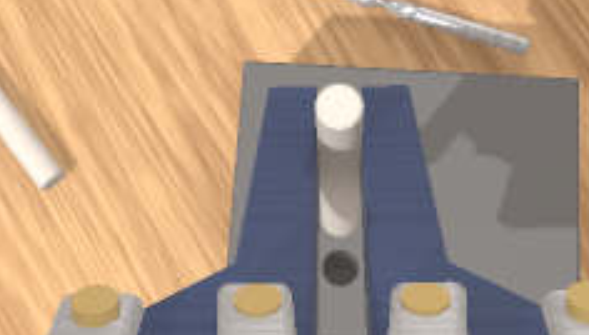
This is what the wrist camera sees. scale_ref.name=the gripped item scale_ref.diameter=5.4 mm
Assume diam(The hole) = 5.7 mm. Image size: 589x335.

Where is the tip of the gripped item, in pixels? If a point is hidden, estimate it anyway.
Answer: (339, 218)
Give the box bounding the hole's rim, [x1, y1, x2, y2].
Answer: [322, 249, 358, 285]
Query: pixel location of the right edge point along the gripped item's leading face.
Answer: (358, 218)
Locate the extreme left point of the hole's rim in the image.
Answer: (322, 267)
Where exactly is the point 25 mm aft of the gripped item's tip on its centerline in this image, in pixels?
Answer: (339, 173)
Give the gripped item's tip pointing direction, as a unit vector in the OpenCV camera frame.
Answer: [0.03, 0.38, 0.92]
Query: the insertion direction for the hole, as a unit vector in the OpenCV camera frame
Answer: [0.03, 0.36, 0.93]
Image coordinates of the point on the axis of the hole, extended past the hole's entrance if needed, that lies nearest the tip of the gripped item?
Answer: (340, 237)
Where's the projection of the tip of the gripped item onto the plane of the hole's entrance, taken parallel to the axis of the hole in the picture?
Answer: (340, 250)
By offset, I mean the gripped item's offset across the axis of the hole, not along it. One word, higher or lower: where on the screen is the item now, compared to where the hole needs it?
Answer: higher
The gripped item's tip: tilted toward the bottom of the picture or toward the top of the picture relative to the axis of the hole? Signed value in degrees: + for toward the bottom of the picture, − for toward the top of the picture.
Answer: 2
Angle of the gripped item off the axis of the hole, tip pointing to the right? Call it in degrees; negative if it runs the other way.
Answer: 0
